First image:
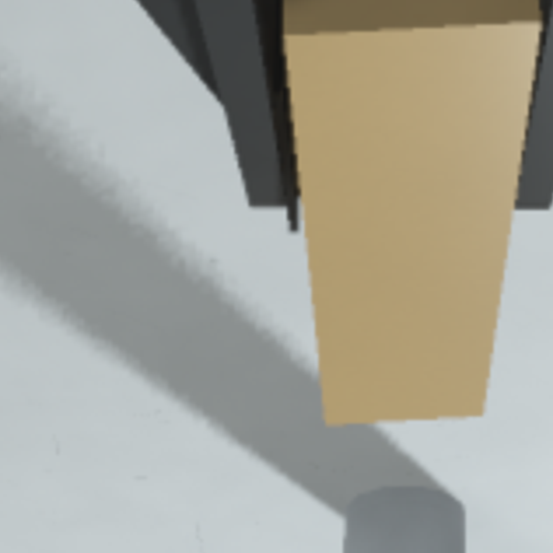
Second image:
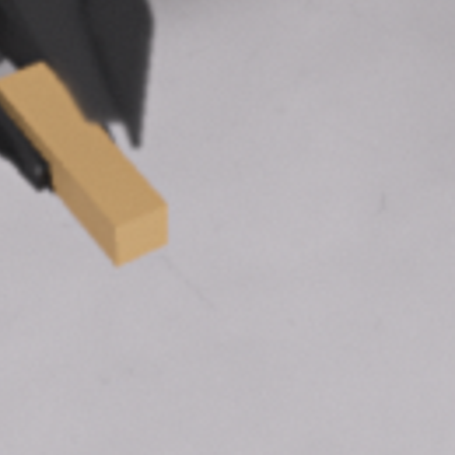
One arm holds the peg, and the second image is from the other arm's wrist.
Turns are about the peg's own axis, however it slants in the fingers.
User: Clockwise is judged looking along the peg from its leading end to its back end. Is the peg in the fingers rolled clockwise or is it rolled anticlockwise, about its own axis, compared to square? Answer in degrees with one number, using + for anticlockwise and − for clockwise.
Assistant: -4
